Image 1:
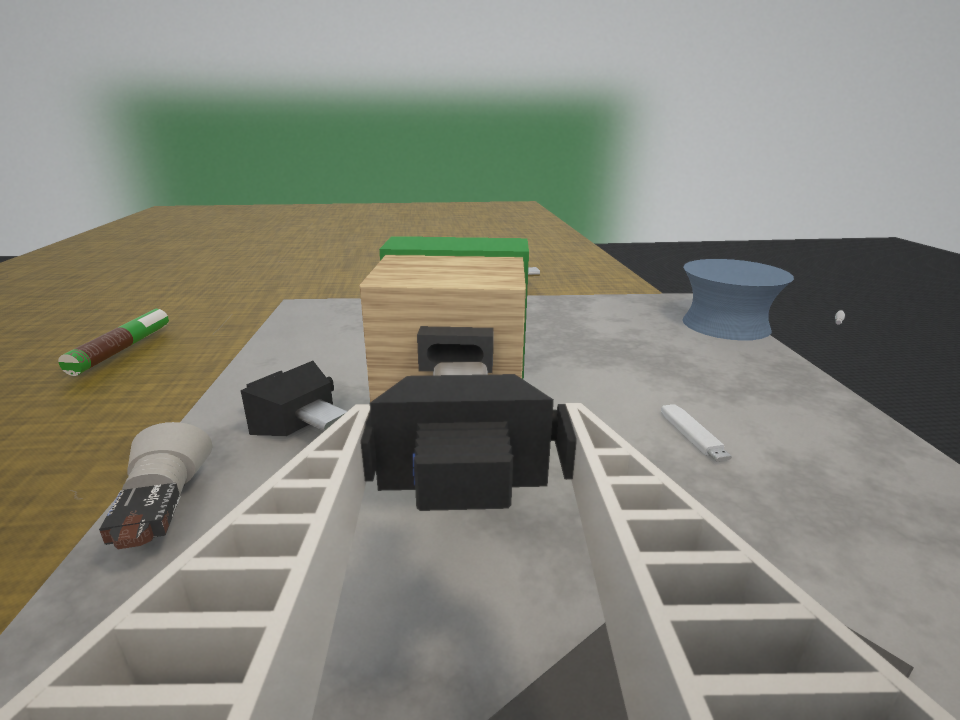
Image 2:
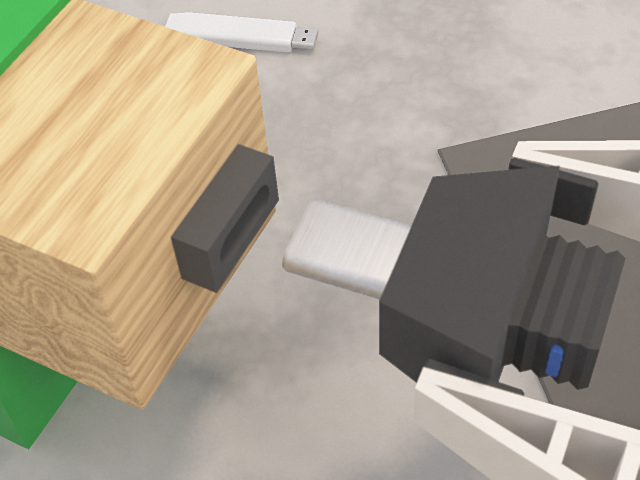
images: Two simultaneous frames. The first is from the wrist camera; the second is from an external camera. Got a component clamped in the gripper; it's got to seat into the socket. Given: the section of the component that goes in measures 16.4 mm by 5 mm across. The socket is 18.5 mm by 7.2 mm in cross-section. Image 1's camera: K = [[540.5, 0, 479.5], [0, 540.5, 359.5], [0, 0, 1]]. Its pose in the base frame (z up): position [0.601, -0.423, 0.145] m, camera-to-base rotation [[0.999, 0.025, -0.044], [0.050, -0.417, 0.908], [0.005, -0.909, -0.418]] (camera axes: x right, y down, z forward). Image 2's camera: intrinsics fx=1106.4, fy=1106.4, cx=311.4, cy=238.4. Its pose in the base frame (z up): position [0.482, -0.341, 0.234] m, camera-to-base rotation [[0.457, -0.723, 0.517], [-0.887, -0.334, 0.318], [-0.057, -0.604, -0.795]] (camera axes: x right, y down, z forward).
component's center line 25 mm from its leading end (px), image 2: [427, 271]
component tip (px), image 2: [298, 233]
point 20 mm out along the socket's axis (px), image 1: [448, 382]
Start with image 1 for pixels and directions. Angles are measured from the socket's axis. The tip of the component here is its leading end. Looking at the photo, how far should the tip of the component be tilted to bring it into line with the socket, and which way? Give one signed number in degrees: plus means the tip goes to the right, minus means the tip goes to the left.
5°
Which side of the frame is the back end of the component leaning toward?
Right
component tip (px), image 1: [460, 369]
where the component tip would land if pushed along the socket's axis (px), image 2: [252, 216]
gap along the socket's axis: 10 mm
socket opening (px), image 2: [245, 224]
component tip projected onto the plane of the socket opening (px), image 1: [463, 356]
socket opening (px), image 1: [455, 354]
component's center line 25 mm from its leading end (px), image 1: [461, 410]
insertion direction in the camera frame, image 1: [0.05, -0.42, 0.91]
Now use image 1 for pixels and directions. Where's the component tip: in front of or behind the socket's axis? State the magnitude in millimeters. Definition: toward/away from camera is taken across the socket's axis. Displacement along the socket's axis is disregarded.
0 mm
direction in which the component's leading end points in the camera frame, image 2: [-0.93, -0.27, 0.26]
